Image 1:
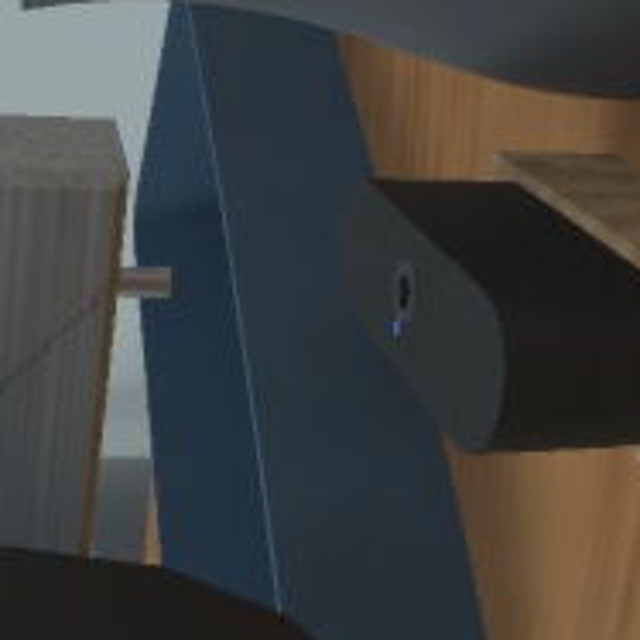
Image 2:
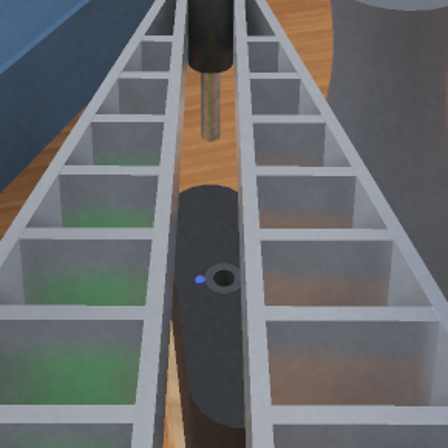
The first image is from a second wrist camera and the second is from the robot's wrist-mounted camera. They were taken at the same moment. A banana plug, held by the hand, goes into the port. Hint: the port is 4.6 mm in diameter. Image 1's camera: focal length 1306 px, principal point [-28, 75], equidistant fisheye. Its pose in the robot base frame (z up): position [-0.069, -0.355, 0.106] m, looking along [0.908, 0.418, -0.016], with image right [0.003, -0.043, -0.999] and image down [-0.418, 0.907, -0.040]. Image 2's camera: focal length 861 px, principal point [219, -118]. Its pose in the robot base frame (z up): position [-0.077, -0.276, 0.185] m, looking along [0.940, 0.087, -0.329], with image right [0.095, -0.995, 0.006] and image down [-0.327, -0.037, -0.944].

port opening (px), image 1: [404, 291]
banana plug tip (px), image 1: [172, 282]
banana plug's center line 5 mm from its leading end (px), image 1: [135, 282]
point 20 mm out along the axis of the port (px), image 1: [257, 290]
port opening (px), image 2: [224, 278]
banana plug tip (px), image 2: [210, 137]
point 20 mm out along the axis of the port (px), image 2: [225, 200]
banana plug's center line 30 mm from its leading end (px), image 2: [210, 7]
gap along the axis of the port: 29.6 mm
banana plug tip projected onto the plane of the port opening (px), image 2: [210, 252]
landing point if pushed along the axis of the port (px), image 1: [384, 285]
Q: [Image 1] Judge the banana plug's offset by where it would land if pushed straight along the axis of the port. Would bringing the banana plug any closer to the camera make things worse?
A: No
